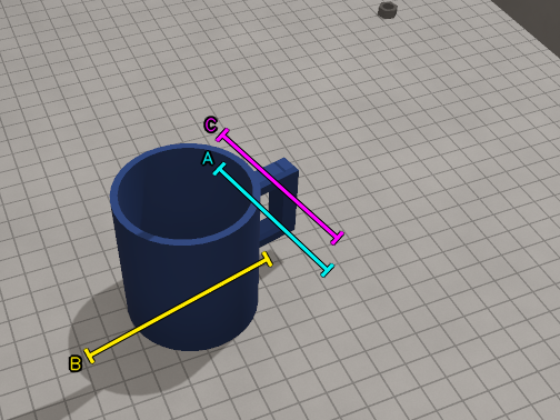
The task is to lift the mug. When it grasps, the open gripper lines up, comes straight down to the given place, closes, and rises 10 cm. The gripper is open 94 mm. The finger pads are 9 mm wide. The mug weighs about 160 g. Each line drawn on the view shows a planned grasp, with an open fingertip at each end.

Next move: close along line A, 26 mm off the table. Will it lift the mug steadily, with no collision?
Yes
